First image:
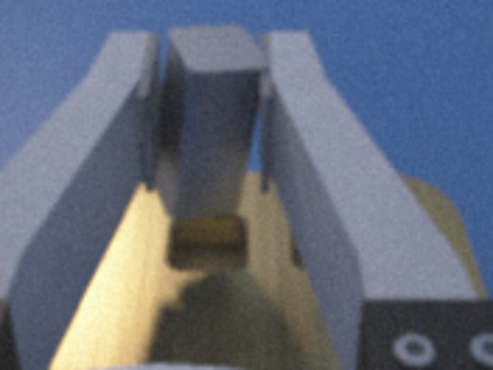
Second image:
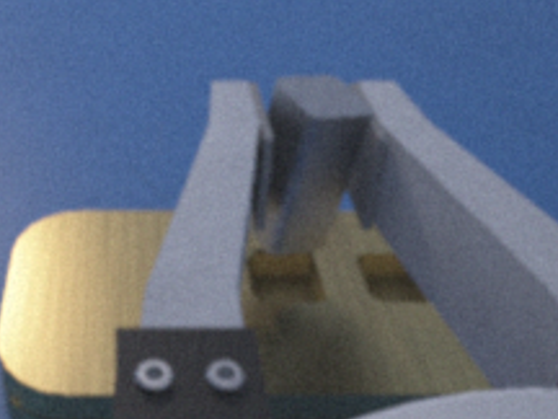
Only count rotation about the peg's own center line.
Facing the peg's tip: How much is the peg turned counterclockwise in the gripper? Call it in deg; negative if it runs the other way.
-21
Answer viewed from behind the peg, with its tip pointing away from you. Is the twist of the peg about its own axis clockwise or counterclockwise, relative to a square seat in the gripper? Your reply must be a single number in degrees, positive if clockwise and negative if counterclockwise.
-21
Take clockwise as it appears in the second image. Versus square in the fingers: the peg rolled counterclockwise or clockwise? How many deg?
counterclockwise, 21 degrees
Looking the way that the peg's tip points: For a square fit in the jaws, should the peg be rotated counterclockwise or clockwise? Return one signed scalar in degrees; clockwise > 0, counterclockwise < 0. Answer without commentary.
21
